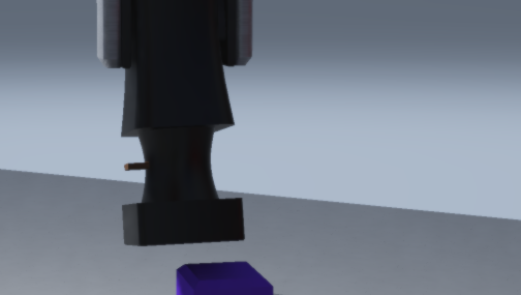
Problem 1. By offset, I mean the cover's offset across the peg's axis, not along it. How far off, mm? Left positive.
8.5 mm
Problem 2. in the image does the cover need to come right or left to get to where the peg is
right
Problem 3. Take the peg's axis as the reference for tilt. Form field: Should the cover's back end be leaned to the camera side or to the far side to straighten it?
The back end should be leaned 12° to the camera side.
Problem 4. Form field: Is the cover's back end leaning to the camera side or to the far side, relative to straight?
The back end leans 12° to the far side.
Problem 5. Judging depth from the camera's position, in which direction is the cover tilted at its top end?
Away from the camera's position
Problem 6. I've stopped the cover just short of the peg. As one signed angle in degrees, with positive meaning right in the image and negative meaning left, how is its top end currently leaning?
-4°
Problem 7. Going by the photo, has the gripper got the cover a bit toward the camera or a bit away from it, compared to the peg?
A bit away from the camera, 4.5 mm.
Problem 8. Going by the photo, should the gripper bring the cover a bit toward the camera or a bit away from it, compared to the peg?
A bit toward the camera, 4.5 mm.
